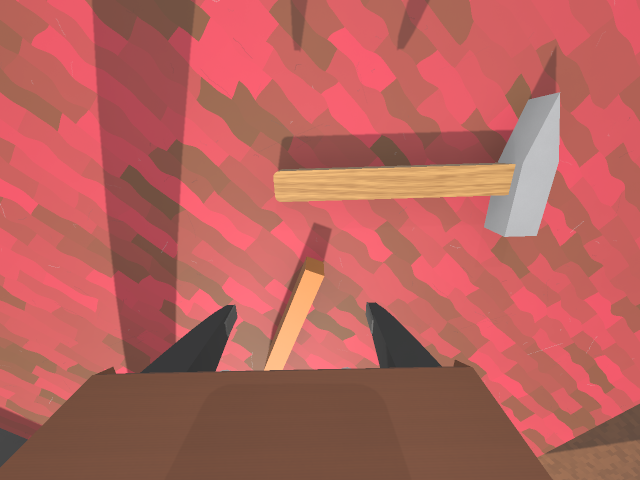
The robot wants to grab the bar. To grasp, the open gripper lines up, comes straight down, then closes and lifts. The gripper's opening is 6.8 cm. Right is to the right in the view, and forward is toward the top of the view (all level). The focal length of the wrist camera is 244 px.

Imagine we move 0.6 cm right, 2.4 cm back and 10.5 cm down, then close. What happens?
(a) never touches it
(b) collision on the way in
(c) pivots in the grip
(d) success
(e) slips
d
